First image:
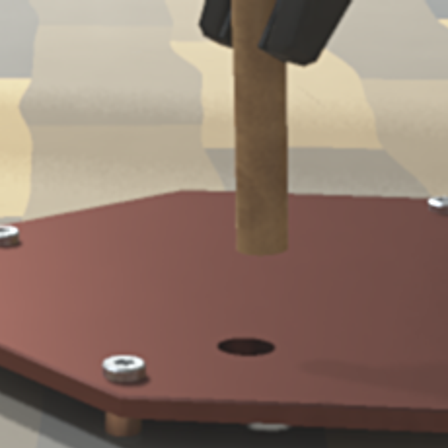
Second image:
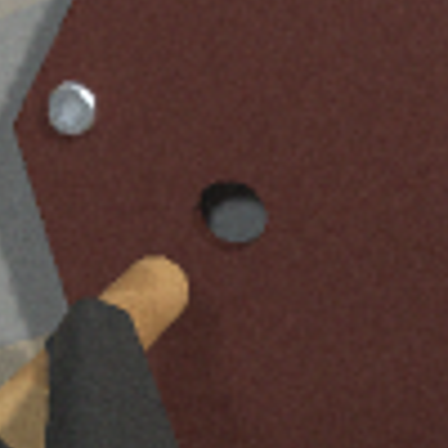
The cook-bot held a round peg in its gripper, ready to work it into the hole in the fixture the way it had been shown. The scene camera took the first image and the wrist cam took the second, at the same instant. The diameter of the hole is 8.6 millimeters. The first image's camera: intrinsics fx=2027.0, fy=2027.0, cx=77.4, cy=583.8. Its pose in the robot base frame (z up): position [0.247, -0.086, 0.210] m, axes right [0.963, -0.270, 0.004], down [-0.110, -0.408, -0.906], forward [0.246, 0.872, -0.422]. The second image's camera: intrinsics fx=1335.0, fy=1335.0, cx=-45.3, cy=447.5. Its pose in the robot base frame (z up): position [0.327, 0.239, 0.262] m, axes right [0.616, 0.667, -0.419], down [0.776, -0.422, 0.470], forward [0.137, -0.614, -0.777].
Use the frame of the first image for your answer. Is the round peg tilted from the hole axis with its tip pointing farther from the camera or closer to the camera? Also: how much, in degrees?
farther, 0.5°
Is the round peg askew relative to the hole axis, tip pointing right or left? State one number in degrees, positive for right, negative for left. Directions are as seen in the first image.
3.2
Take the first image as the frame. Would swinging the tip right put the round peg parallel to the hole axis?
no
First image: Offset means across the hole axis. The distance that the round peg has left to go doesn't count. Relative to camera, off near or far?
Near
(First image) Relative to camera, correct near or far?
Far
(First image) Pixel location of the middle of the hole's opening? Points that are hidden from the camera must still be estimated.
(246, 346)
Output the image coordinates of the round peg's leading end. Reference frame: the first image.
(262, 248)
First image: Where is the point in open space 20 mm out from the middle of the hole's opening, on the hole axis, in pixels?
(251, 211)
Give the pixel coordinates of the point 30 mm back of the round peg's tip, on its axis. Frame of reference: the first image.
(259, 29)
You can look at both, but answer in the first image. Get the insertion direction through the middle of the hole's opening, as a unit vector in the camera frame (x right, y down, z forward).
[0.00, 0.91, 0.42]
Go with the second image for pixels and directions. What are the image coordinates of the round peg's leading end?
(156, 289)
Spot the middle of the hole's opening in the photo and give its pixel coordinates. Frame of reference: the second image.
(228, 216)
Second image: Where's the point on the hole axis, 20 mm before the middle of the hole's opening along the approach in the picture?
(178, 281)
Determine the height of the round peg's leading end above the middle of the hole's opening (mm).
16 mm
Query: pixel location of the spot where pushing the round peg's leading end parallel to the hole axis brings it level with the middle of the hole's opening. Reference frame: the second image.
(197, 237)
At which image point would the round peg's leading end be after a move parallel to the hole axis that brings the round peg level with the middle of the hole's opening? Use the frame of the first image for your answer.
(257, 356)
